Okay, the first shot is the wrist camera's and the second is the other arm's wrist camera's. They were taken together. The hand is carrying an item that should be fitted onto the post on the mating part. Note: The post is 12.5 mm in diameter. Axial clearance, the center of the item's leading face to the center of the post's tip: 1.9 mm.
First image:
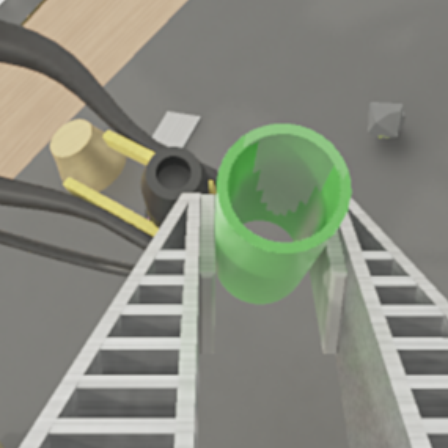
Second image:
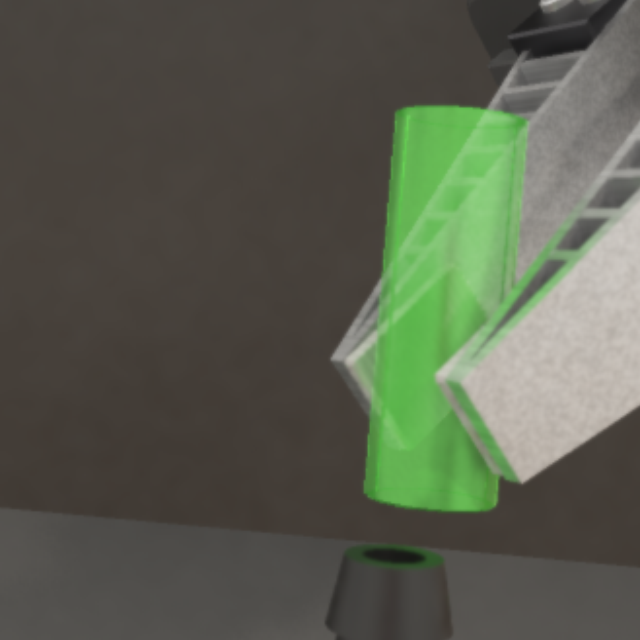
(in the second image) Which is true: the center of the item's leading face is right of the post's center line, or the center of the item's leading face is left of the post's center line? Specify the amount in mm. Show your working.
Leading end at (430,499), post at (394,555)
Gap along the axis ≈ 1.9 mm
Pushed straight on, it lands at (428,515)
Its miss has a component of 31.4 px right
Scale that way ≈ 9.46 px/mm
Offset = 31.4 / 9.46 = 3.3 mm
Final answer: Right, 3.3 mm
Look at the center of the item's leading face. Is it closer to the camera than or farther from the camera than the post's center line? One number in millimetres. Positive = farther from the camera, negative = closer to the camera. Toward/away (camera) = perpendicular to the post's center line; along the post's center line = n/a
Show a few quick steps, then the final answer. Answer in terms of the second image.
The second image: leading end at (430,499), post at (394,555)
The first image: leading end at (259,258), post at (173,172)
Let g be the gap along the axis, d the offset away from the second image's camera, and s the offset to the right in the second image
s ≈ 3.3 mm
In the second image it looks 6.6 mm out along the axis: 0.97 g + 0.23 d = 6.6
In the first image it looks -16.0 mm out along the axis: 0.3 g - 0.68 d - 0.66 s = -16.0
Solving: g = 1.8 mm, d = 21.1 mm
Final answer: +21.1
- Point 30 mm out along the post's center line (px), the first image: (164,107)
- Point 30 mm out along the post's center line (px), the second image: (416,245)
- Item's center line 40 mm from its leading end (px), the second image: (458,152)
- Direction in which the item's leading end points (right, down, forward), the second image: [-0.08, 1.00, -0.01]
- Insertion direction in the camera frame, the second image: [-0.07, 1.00, 0.00]
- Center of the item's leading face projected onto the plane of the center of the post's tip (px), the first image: (258,260)
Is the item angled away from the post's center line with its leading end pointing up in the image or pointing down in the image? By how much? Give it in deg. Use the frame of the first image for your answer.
Up, 1°
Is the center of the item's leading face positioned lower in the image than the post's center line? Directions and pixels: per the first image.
Yes
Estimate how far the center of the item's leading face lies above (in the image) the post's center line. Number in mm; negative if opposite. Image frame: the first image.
-15.4
